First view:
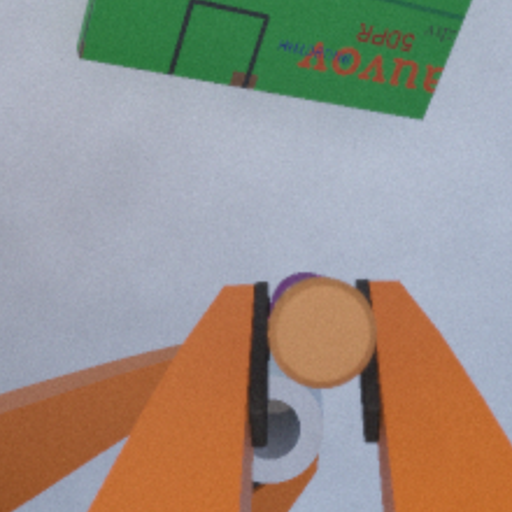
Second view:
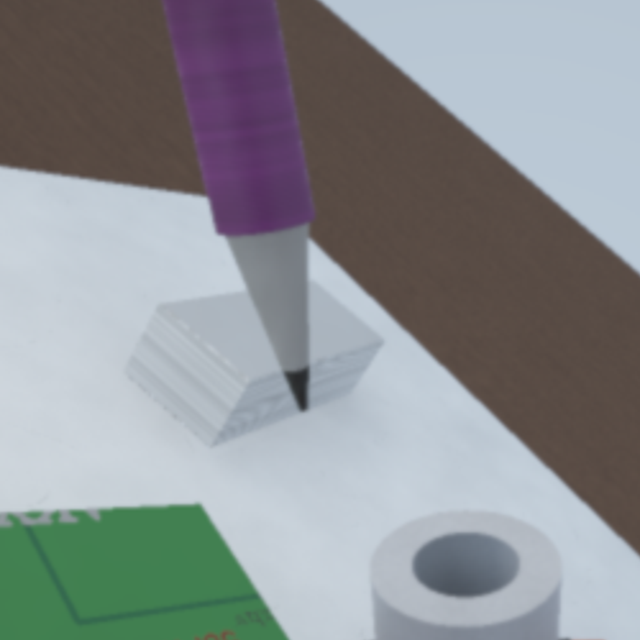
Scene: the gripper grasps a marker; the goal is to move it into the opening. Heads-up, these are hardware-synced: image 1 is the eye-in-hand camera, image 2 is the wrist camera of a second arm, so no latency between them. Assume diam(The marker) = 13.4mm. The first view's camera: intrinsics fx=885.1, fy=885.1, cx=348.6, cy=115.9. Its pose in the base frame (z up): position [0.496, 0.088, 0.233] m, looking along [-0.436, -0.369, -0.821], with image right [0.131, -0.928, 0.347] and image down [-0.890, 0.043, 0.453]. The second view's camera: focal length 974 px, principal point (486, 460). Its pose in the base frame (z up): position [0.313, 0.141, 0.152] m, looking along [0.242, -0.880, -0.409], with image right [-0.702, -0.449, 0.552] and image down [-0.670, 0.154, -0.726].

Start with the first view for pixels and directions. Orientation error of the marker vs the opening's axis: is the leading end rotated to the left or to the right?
Left
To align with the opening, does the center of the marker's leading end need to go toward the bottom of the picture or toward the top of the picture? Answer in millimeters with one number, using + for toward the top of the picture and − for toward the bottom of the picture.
-32.3
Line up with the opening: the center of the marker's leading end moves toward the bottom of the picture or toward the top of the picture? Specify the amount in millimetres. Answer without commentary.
32.3 mm down
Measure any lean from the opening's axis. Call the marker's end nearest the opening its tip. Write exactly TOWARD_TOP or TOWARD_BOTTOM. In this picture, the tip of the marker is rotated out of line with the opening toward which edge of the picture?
TOWARD_BOTTOM
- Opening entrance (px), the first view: (270, 429)
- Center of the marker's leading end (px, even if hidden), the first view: (300, 301)
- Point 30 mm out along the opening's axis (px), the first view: (264, 480)
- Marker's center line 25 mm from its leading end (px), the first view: (304, 306)
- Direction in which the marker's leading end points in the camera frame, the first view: [-0.08, 0.16, 0.98]
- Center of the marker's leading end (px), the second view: (304, 410)
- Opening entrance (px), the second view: (466, 563)
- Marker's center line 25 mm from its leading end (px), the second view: (268, 239)
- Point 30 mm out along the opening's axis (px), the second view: (463, 354)
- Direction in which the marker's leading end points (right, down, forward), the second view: [0.11, 0.90, 0.42]
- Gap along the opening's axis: 10.8 mm
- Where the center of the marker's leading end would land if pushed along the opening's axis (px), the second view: (311, 473)
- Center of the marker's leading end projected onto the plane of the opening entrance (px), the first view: (300, 292)
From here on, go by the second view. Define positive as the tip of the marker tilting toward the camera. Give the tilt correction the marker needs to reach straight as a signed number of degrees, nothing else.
-7
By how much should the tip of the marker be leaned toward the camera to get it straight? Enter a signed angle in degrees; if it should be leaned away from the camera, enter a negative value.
-7°
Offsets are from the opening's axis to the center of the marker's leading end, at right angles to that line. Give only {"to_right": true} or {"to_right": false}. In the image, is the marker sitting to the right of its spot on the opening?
{"to_right": false}
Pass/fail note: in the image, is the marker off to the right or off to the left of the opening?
Off to the left
